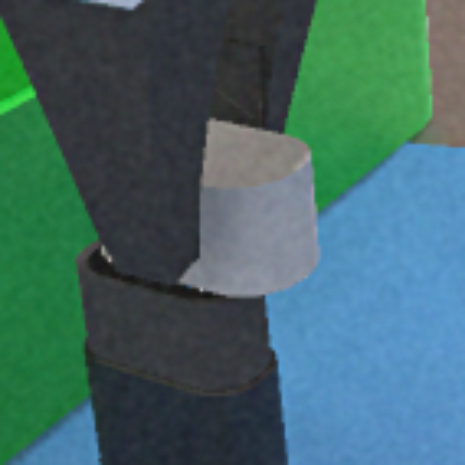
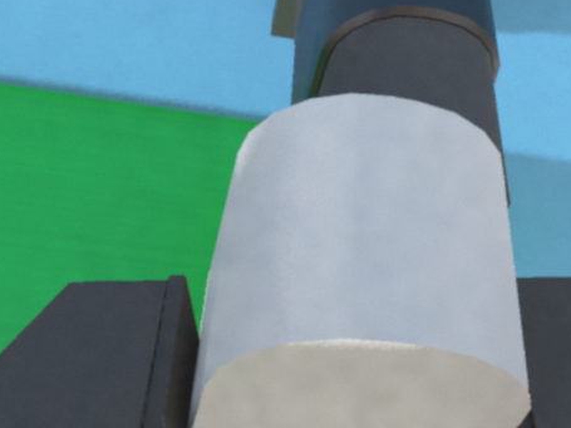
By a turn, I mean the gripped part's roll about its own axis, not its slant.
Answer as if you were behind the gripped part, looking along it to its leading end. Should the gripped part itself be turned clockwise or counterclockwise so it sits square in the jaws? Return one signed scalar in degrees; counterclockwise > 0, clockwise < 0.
+13.6

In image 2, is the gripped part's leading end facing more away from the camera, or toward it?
Away
